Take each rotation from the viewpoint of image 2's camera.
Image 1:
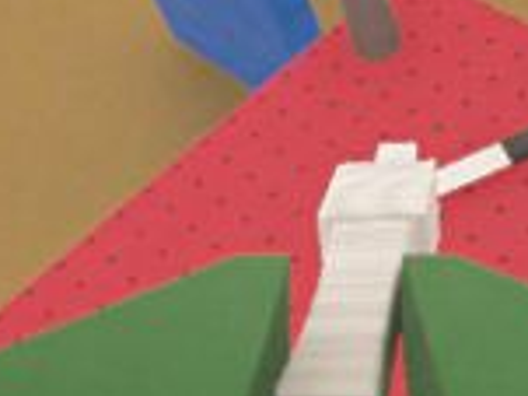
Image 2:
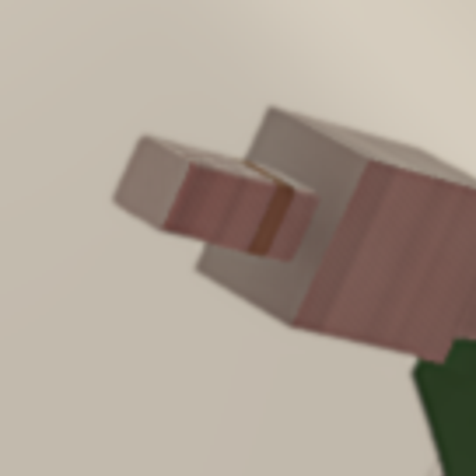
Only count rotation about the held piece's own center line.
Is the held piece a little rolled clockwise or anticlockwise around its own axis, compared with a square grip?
clockwise
